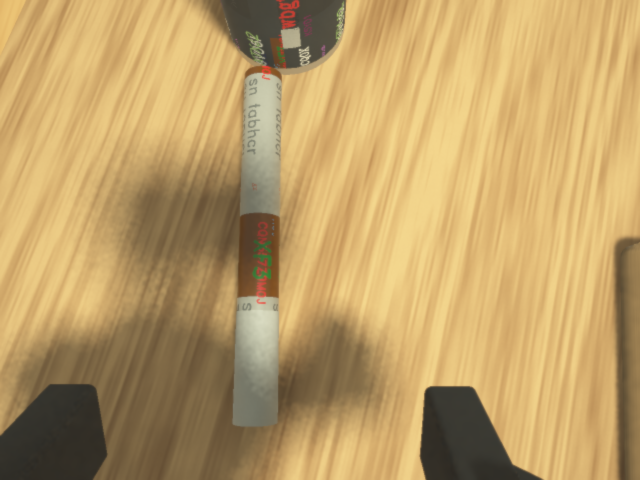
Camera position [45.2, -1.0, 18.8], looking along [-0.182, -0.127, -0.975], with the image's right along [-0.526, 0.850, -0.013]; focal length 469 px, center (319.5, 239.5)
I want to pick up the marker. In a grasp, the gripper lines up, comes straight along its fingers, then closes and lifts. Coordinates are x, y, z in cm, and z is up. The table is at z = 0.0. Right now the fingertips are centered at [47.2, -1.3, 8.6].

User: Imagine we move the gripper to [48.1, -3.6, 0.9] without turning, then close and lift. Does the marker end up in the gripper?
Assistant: Yes

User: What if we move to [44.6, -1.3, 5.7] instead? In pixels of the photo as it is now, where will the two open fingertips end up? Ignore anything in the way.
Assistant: [208, 320] and [446, 321]

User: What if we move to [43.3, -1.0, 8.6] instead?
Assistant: [220, 273] and [519, 274]

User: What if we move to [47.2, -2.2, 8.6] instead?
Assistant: [72, 399] and [387, 401]

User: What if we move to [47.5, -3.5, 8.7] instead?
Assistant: [7, 379] and [322, 381]

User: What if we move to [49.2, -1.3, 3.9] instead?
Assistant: [136, 460] and [359, 462]
